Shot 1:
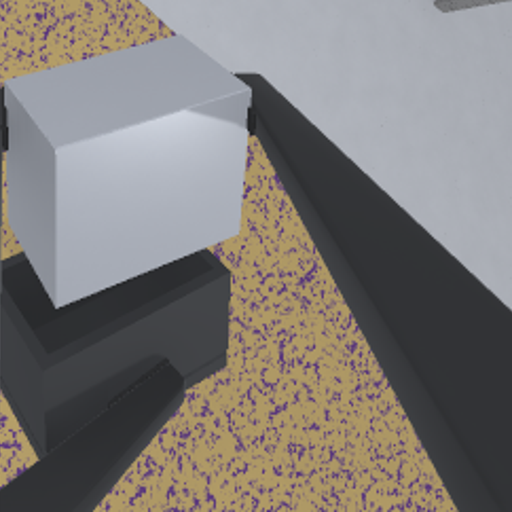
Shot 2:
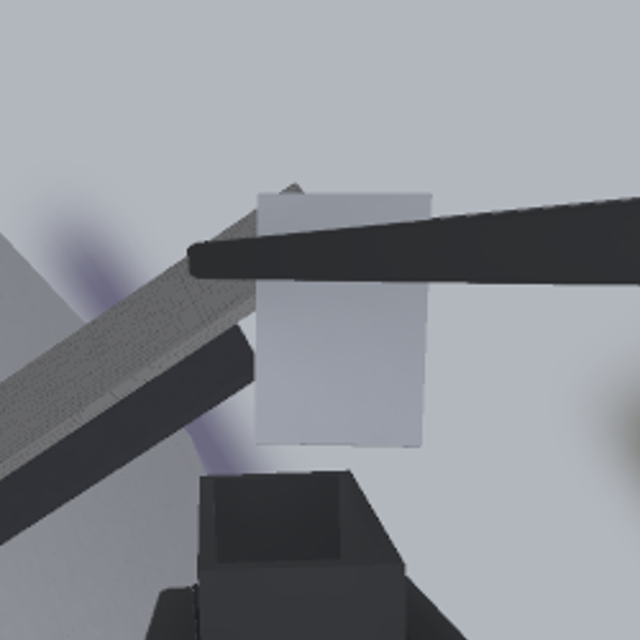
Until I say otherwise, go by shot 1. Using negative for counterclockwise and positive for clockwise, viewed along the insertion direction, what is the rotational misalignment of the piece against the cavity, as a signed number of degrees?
+4°
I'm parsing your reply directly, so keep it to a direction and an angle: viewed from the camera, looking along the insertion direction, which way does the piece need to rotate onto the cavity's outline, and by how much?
counterclockwise 4°
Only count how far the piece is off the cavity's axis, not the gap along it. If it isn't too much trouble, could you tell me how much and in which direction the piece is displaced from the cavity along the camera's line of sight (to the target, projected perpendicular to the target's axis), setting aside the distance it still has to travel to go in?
6 mm toward the camera
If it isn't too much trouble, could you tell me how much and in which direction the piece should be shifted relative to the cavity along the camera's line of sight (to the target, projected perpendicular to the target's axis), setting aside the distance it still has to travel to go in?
6 mm away from the camera
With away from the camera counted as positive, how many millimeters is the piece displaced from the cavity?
-6 mm
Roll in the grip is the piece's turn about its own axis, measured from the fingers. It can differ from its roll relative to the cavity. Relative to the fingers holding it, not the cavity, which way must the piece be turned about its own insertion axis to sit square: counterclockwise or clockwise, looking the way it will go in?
Clockwise
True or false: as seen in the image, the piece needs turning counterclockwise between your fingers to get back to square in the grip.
False
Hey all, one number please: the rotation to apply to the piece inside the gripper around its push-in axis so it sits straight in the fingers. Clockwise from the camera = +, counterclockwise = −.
22°
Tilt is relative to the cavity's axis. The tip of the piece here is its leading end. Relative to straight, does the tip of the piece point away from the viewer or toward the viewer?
away
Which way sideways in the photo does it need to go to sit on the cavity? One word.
left
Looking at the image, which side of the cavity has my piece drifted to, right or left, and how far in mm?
Right, 4 mm
